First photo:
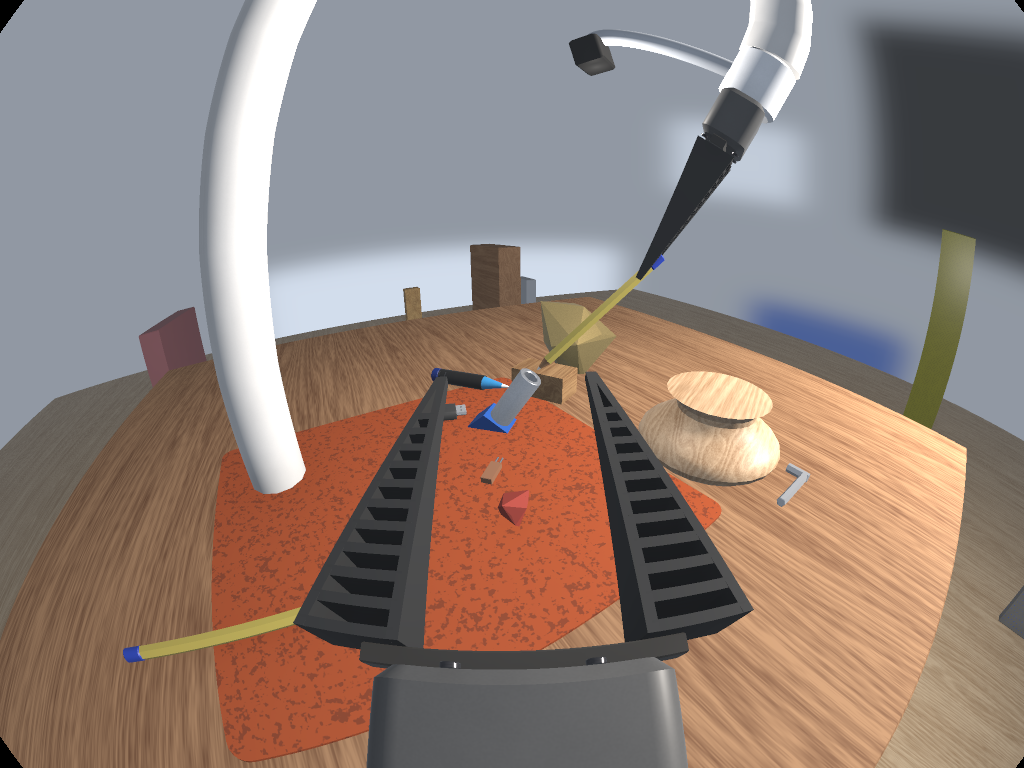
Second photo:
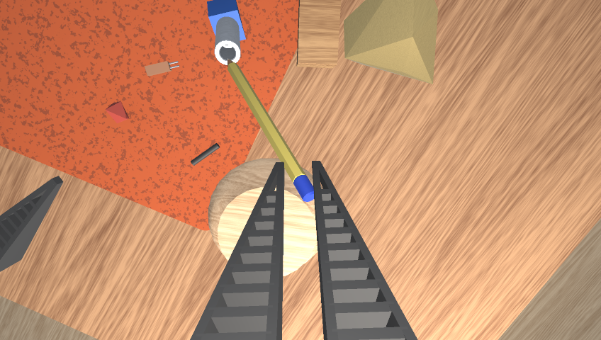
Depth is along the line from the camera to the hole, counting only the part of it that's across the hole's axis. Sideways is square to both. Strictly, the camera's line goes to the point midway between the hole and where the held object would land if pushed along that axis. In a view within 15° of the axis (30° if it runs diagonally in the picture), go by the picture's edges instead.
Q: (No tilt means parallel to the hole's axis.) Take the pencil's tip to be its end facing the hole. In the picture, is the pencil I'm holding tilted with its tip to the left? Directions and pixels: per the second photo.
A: Yes

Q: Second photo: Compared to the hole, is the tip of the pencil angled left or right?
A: Left.

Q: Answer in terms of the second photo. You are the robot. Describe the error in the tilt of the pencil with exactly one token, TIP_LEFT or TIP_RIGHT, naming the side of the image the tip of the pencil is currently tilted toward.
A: TIP_LEFT

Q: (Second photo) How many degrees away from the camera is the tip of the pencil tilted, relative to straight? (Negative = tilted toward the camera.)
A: -5.4°
